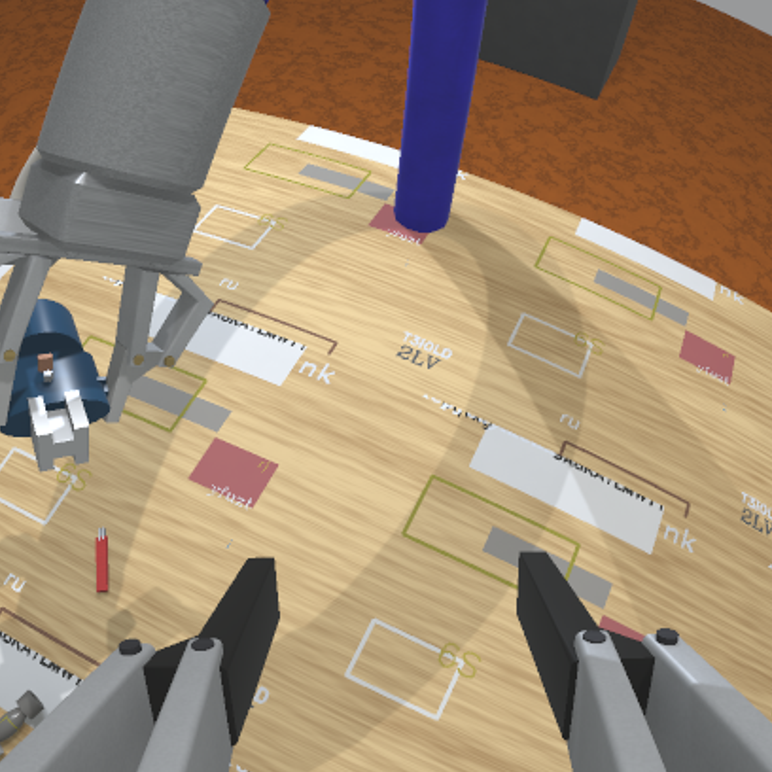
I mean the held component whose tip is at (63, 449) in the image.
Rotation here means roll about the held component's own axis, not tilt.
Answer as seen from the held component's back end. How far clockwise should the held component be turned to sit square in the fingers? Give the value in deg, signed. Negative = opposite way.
-19

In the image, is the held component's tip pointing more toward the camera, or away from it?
Toward

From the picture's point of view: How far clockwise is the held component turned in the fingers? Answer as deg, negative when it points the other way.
-19

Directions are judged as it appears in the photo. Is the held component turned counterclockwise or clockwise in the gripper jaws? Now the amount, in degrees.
Counterclockwise, 19°
